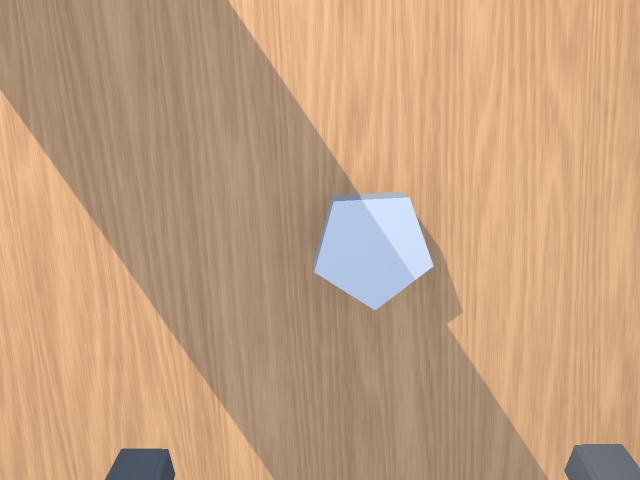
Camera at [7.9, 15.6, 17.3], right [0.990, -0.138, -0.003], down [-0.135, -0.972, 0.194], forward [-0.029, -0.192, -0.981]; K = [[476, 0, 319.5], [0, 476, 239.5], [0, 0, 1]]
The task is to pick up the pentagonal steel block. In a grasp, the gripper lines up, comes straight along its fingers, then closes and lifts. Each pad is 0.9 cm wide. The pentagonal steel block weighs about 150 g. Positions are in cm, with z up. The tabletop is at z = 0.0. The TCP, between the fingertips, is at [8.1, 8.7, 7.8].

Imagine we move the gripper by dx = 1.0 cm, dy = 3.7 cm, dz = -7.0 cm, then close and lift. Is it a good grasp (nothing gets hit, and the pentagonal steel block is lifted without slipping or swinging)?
Yes.

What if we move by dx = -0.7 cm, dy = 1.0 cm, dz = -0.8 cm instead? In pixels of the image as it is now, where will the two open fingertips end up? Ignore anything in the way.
[143, 404] and [519, 400]

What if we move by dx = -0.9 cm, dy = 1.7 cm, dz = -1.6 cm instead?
[144, 362] and [498, 359]

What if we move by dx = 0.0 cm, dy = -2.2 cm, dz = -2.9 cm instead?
[217, 461] and [520, 458]

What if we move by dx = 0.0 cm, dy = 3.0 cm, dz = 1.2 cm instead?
[120, 362] and [595, 357]

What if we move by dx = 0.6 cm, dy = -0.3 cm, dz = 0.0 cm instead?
[200, 468] and [595, 464]

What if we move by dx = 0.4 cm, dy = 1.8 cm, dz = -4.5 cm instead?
[217, 313] and [503, 309]
